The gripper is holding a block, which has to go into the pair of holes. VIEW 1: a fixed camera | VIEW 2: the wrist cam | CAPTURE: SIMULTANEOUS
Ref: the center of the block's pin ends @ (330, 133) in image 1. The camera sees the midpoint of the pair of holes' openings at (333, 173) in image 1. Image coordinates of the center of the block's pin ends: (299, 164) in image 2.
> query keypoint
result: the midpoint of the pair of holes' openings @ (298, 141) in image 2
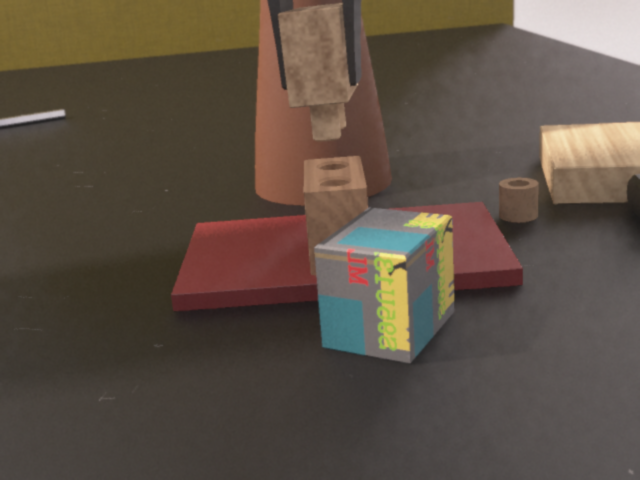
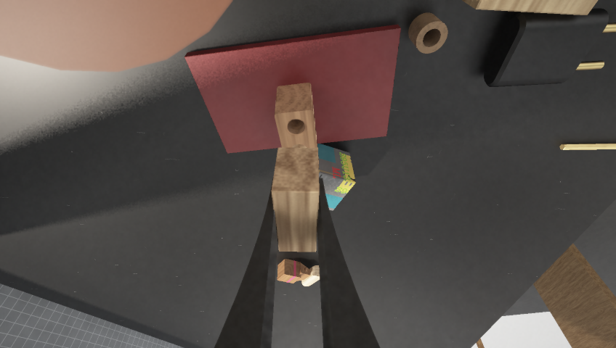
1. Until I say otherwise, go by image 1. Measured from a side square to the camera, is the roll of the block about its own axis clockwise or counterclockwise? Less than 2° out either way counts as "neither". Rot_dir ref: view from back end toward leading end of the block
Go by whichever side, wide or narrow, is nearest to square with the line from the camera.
clockwise
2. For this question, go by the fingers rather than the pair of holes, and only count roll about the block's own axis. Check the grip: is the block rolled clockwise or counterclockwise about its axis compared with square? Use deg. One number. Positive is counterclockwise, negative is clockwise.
+1
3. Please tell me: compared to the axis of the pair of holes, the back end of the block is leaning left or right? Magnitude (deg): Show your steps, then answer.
Leading end at (330, 133)
30 mm back along its center line: (319, 36)
If it were straight, that would be at (323, 37)
The difference has a component of 3.7 px left
At about 3.28 px/mm, that's 3.7 / 3.28 = 1.1 mm
Its back end leans asin(1.1 / 30) = 2° that way, so its leading end points right
Answer: 2° left
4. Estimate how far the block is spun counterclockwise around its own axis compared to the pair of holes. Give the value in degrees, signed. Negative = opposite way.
-7
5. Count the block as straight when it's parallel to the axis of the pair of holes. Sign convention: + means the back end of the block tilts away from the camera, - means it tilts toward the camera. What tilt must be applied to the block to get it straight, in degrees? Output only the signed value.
-4
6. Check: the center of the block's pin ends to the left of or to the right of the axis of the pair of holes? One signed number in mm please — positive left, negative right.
+0.1
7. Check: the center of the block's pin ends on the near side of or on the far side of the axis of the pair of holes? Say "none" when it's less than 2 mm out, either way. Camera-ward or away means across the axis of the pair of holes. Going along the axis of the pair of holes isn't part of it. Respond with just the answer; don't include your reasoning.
near side
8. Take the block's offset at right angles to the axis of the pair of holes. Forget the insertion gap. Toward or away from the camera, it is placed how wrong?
Too much toward the camera
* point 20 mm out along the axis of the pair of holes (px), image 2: (299, 167)
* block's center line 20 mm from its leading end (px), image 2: (298, 192)
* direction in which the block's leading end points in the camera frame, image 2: [0.01, -0.69, 0.73]
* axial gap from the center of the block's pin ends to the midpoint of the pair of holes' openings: 14.1 mm
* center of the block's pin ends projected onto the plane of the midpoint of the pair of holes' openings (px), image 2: (299, 147)
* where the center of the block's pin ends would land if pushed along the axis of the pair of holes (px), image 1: (333, 176)
